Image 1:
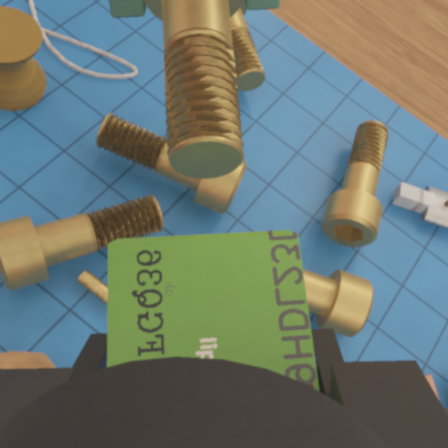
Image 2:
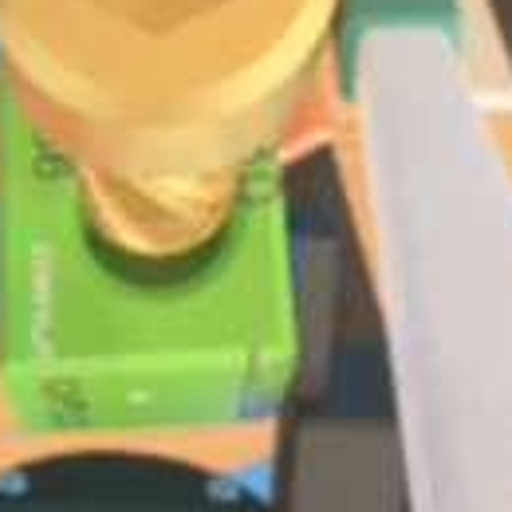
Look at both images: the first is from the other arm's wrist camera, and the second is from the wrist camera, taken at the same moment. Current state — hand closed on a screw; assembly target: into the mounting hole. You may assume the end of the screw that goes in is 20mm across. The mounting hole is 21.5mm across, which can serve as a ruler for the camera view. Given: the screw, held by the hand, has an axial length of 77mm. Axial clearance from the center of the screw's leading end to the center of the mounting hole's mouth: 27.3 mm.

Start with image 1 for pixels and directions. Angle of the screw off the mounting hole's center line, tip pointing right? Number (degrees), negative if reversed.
0
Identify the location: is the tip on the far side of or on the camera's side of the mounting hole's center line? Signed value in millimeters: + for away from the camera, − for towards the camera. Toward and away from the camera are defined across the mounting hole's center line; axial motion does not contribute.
-3
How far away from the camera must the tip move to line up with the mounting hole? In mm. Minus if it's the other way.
3
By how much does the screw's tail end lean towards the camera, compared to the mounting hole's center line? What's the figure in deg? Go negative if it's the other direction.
0
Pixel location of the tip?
[206, 161]
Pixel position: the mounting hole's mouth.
[213, 265]
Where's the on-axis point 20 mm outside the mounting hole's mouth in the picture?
[208, 191]
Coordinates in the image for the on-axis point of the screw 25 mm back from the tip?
[200, 82]
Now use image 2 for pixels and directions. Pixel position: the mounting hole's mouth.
[154, 200]
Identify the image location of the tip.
[156, 170]
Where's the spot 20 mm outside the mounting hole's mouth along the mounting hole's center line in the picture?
[155, 162]
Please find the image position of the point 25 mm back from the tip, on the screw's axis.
[156, 111]
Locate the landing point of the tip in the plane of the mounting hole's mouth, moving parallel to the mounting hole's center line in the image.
[155, 222]
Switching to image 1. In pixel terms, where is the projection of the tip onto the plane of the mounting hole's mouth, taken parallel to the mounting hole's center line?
[213, 261]
